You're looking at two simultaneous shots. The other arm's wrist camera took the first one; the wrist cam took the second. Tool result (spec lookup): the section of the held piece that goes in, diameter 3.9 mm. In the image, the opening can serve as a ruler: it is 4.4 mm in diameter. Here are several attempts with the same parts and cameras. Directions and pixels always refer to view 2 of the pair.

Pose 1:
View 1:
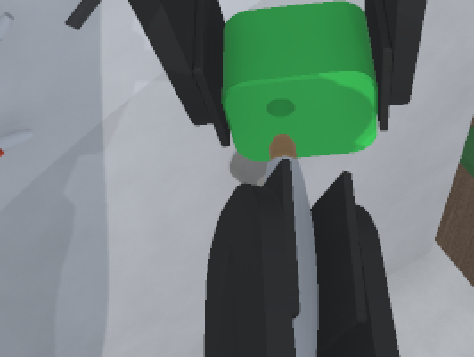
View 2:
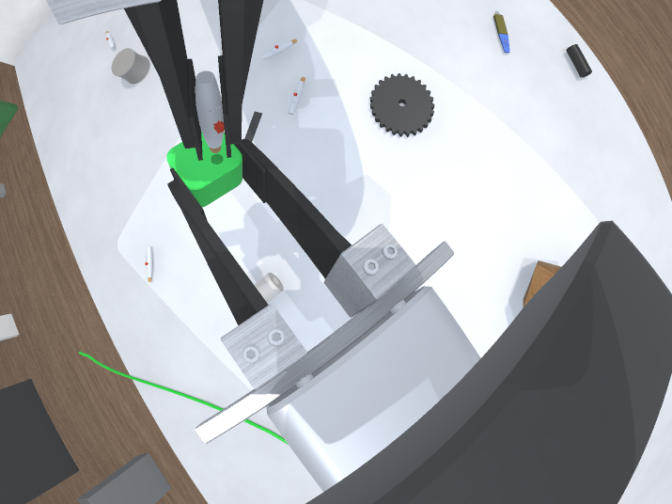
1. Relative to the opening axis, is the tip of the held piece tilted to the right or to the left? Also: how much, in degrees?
0 deg
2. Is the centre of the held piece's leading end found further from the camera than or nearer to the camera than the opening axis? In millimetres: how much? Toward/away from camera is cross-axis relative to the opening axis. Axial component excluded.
0.0 mm
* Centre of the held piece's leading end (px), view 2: (215, 150)
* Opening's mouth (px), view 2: (216, 159)
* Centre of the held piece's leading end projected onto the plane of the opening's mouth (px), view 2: (216, 159)

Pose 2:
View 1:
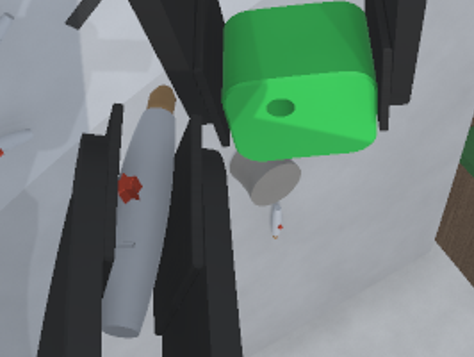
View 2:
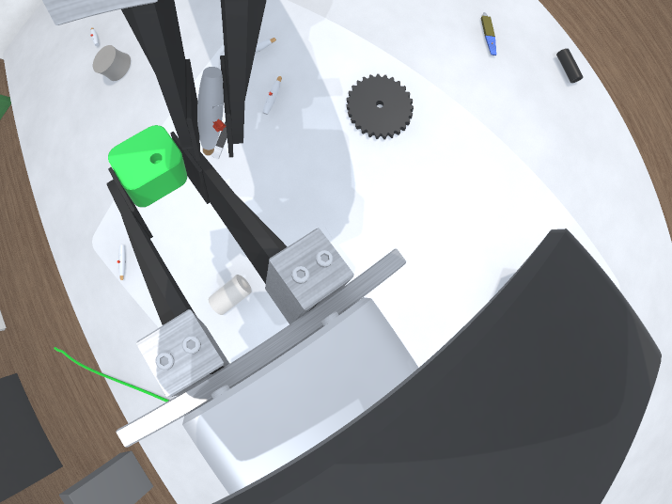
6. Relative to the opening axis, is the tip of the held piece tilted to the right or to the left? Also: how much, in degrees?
6 deg left
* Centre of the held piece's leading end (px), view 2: (208, 153)
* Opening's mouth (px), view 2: (156, 158)
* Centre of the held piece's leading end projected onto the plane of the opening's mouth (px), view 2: (208, 155)

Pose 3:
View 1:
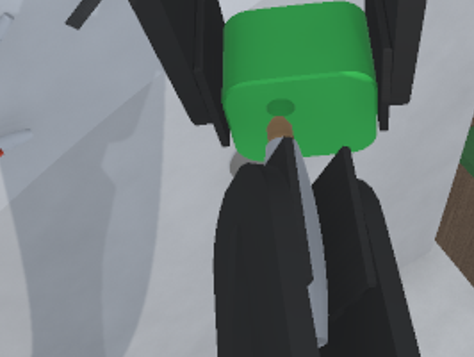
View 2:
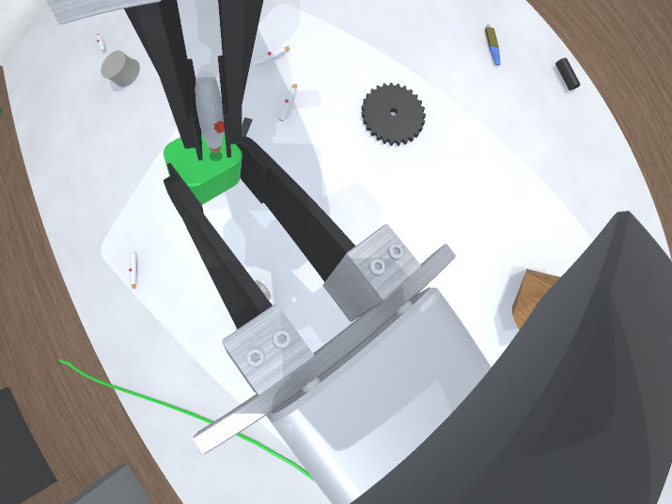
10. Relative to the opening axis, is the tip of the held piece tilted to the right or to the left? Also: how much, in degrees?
4 deg right
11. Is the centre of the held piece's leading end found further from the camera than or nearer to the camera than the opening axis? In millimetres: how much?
1.1 mm further
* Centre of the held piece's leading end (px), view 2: (215, 150)
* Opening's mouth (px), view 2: (215, 155)
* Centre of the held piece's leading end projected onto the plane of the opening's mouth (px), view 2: (215, 153)

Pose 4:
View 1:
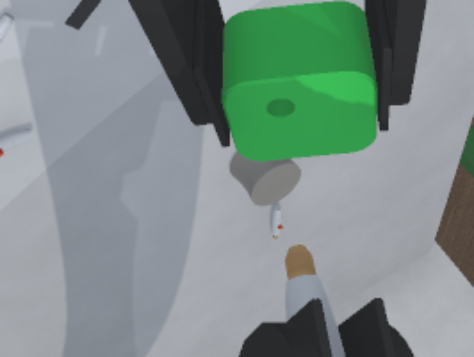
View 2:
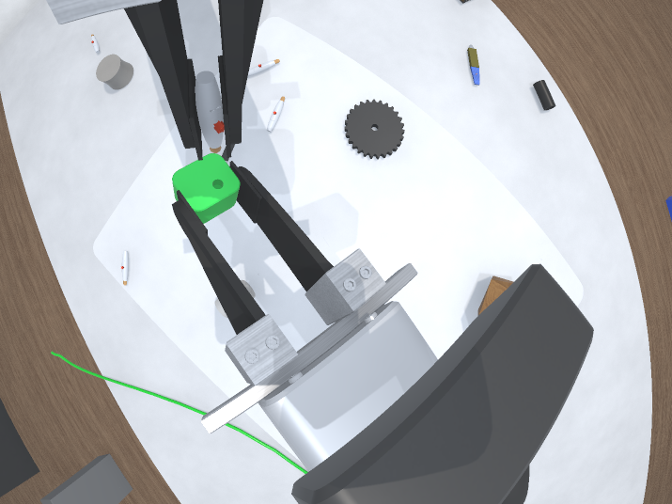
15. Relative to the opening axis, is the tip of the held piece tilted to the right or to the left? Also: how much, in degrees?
7 deg right
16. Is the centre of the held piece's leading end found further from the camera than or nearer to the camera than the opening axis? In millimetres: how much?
0.9 mm further
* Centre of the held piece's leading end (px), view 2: (215, 150)
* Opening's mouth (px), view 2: (217, 184)
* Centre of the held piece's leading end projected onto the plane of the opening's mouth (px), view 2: (212, 181)

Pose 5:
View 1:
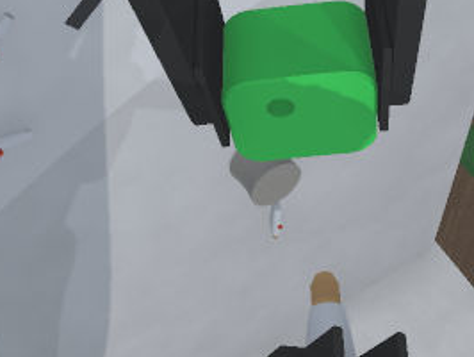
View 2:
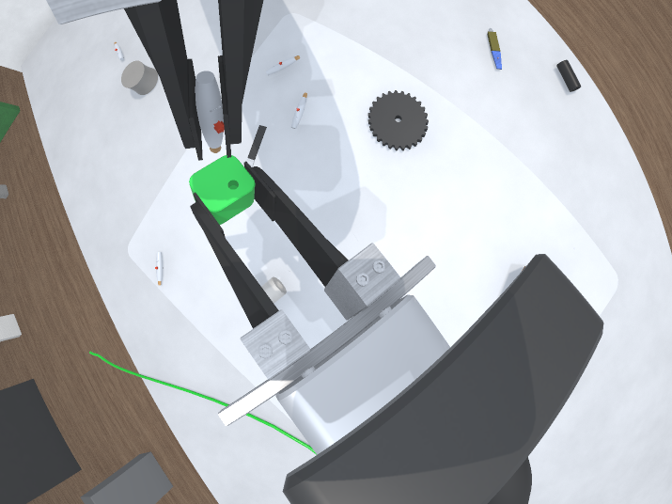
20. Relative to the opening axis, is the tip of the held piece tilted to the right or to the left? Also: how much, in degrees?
0 deg
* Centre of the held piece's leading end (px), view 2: (215, 150)
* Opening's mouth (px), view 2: (233, 184)
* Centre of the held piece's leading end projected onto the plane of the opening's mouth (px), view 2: (220, 185)

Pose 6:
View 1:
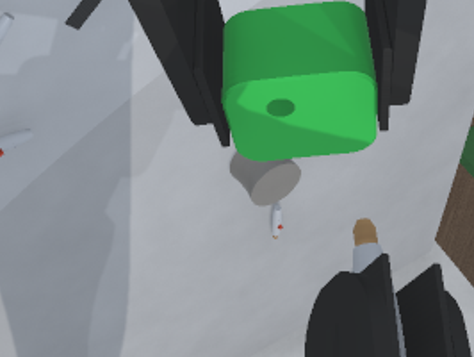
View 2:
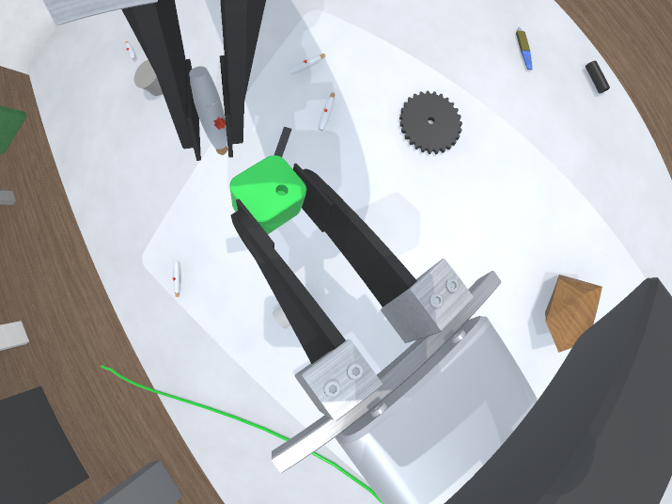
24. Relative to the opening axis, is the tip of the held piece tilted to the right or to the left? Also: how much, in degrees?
6 deg right
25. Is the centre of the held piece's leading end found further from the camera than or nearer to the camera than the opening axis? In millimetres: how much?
9.0 mm further
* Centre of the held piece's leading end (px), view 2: (222, 152)
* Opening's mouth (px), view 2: (281, 190)
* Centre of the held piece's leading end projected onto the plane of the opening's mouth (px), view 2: (225, 167)
